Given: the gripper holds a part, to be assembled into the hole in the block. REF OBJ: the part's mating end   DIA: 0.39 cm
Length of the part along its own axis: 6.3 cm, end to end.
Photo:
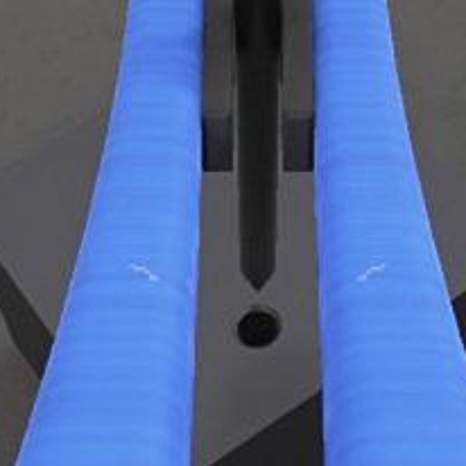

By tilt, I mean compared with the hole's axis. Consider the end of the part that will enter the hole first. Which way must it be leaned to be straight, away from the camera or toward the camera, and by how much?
Toward the camera, 6°
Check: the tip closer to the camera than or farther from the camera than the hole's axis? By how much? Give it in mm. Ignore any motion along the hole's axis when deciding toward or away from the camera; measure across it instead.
0.1 mm farther
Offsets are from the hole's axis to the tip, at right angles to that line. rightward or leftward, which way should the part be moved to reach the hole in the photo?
leftward
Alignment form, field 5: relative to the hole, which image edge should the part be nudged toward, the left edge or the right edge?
Left edge
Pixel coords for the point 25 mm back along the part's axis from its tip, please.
(257, 179)
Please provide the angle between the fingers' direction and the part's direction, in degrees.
70
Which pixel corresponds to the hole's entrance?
(256, 326)
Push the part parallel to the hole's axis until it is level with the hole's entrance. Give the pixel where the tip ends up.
(263, 324)
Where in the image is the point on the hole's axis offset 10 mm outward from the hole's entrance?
(249, 281)
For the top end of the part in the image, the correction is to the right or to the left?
left
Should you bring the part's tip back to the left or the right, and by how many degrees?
The right, 4°
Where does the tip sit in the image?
(257, 288)
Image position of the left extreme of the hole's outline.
(236, 329)
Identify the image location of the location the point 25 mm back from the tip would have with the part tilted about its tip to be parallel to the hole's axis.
(237, 159)
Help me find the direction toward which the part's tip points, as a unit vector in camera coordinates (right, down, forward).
[0.00, 0.53, 0.85]
